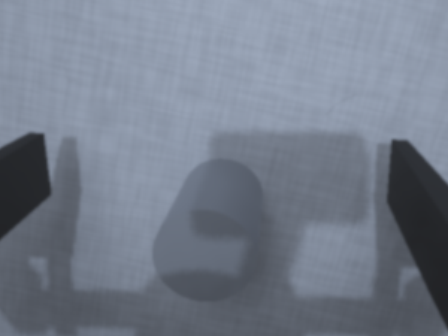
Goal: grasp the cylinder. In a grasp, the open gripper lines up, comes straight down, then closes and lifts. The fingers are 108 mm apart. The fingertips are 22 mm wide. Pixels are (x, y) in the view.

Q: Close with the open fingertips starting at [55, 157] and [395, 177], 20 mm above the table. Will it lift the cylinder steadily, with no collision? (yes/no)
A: no
